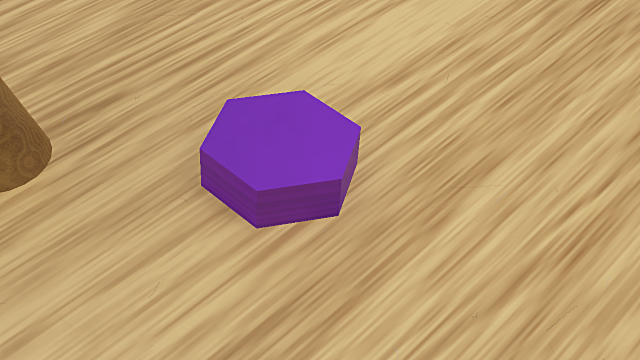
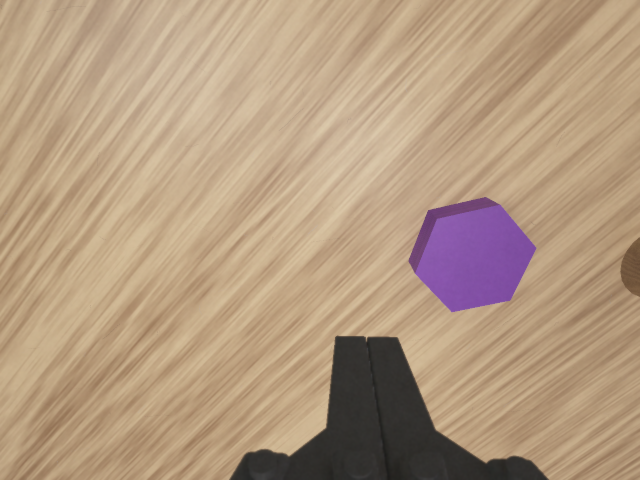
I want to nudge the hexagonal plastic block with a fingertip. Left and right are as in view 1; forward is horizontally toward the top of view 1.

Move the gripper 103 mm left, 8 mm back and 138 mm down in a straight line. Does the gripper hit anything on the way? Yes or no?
Yes
